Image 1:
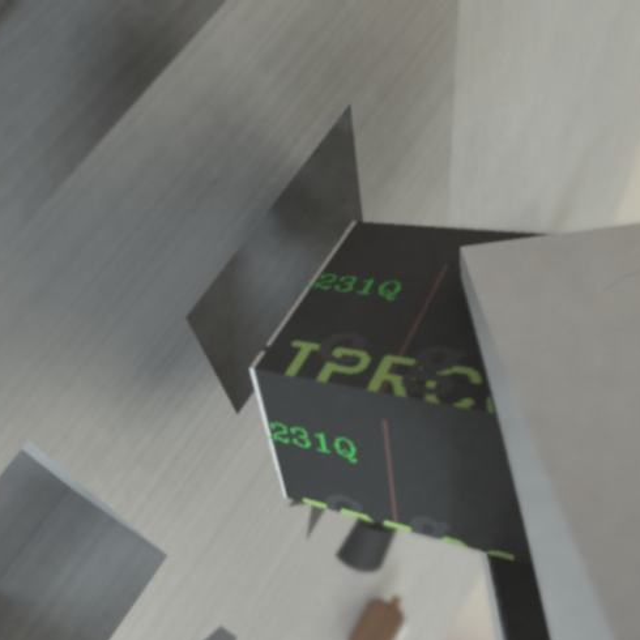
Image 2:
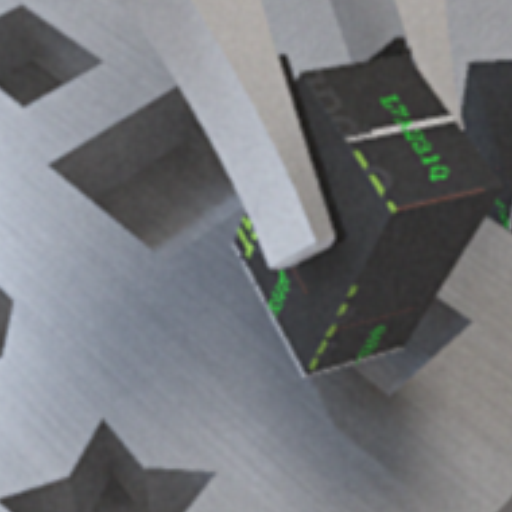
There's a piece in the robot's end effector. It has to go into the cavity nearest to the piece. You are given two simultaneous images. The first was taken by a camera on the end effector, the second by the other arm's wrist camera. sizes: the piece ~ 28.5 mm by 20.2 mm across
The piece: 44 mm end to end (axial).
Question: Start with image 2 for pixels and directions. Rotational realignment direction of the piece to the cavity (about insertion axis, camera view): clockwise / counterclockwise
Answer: counterclockwise
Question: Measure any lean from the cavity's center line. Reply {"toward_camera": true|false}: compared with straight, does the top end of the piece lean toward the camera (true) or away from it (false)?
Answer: {"toward_camera": true}
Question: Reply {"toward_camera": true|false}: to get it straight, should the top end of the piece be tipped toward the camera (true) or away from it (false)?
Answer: {"toward_camera": false}
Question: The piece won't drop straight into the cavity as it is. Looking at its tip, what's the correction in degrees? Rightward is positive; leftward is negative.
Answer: +15.1°
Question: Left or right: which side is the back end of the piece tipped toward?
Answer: Right
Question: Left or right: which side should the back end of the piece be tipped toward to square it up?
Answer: Left
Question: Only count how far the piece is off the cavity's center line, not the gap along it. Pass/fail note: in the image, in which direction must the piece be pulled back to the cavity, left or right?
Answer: Right
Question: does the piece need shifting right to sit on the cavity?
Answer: yes
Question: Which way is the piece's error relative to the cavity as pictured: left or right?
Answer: Left
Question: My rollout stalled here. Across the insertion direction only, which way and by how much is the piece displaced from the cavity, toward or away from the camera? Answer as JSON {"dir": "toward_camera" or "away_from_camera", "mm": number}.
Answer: {"dir": "toward_camera", "mm": 3.0}
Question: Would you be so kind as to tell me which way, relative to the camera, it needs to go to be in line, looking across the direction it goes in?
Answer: Away from the camera
